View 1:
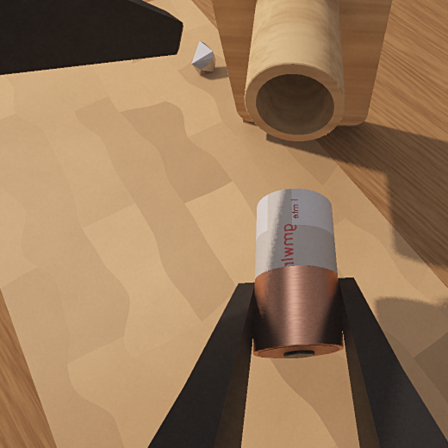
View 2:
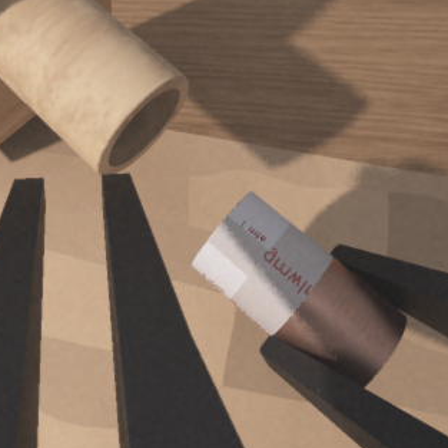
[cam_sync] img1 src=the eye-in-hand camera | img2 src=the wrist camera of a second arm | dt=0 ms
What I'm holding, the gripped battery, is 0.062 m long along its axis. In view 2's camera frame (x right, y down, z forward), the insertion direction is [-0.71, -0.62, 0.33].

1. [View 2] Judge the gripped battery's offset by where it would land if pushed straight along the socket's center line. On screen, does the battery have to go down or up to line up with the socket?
Up

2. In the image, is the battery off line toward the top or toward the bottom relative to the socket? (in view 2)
Toward the bottom

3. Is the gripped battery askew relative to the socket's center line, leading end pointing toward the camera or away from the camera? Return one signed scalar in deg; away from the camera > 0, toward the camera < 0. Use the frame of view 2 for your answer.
-1

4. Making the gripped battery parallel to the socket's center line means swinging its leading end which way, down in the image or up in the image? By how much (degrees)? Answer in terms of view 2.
Up, 3°

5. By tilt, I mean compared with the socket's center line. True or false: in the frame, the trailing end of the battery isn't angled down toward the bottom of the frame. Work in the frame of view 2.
True

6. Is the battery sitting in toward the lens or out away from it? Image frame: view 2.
out

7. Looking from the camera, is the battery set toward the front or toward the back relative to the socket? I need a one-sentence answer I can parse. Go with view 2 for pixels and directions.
It is set toward the back.
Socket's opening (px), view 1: (295, 107)
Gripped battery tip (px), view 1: (294, 208)
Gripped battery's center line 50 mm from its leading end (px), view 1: (298, 322)
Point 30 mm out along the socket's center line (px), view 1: (293, 162)
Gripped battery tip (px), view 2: (221, 227)
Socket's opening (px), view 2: (145, 128)
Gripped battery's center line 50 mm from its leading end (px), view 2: (344, 332)
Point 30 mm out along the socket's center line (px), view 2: (212, 188)
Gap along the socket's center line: 38.1 mm
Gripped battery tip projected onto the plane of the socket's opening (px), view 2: (143, 155)
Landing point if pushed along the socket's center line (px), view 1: (296, 142)

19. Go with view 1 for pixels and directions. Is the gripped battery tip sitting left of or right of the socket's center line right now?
Right

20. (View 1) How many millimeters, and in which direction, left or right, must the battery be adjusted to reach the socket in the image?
1.0 mm, left
